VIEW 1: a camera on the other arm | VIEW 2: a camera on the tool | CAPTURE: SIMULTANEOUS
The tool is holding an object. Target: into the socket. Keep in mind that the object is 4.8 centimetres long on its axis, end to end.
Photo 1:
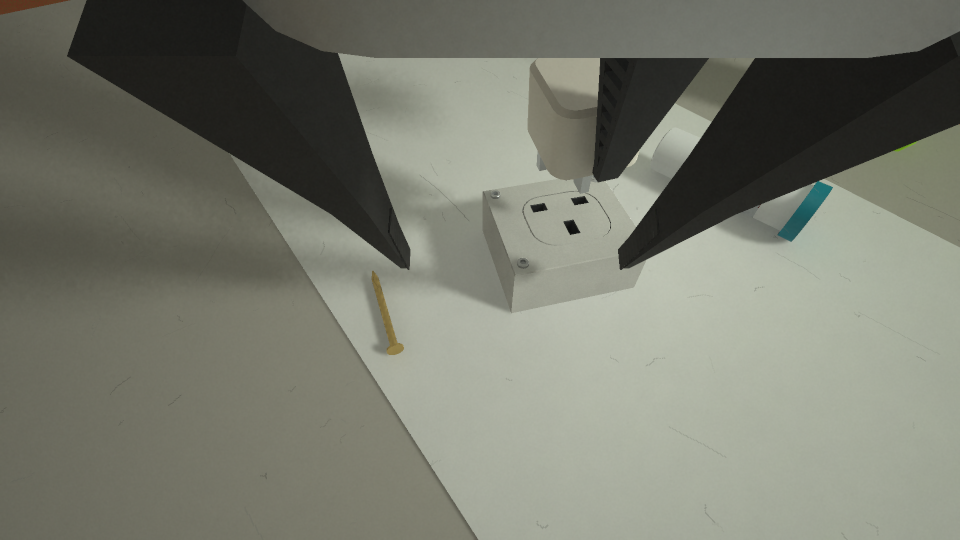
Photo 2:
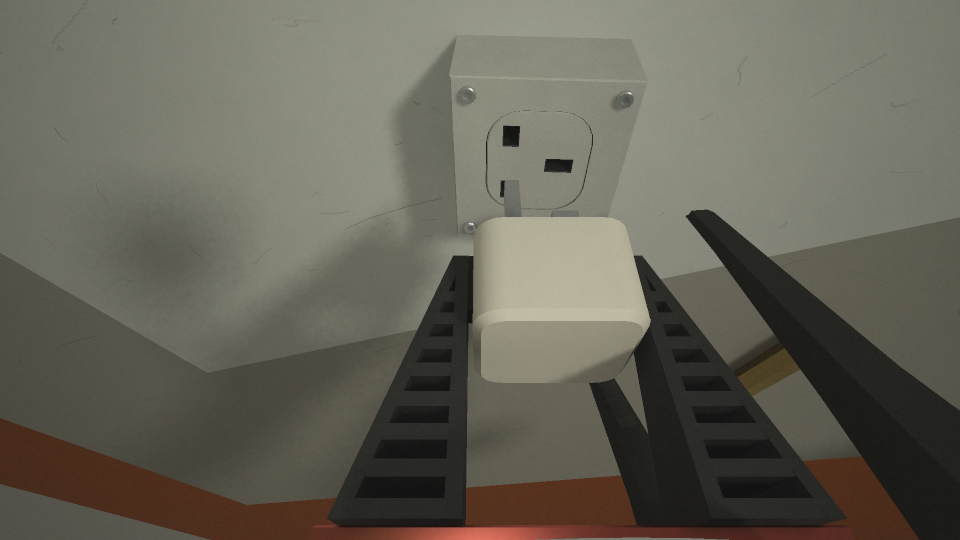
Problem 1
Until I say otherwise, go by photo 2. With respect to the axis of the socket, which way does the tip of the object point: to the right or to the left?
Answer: Left
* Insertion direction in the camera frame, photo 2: [0.05, -0.75, 0.66]
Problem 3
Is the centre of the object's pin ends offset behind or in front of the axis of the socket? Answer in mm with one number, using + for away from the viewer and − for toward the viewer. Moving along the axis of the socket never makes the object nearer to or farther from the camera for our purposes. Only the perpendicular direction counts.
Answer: 0
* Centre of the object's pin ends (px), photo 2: (539, 213)
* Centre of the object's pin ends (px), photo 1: (574, 176)
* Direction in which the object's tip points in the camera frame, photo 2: [0.00, -0.80, 0.61]
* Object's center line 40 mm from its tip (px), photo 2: (552, 325)
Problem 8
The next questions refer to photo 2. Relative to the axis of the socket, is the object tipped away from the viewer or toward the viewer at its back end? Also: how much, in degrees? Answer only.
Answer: Away, 4°
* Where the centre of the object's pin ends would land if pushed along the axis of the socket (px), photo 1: (566, 217)
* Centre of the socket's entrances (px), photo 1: (566, 216)
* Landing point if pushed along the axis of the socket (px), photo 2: (537, 165)
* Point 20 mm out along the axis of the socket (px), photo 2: (538, 202)
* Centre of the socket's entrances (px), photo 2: (536, 165)
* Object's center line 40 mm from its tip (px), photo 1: (587, 96)
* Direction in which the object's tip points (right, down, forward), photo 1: [0.06, 0.58, 0.81]
